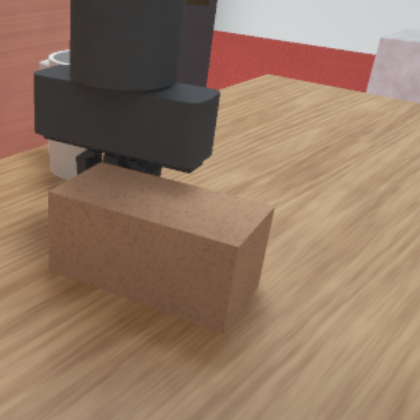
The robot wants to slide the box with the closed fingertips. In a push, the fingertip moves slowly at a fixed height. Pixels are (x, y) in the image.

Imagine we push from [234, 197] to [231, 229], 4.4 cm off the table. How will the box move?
It slides, and turns clockwise by about 30° (seen from above).

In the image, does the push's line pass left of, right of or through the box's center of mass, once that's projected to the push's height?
Right of it

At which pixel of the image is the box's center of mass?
[156, 239]

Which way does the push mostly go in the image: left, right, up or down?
down
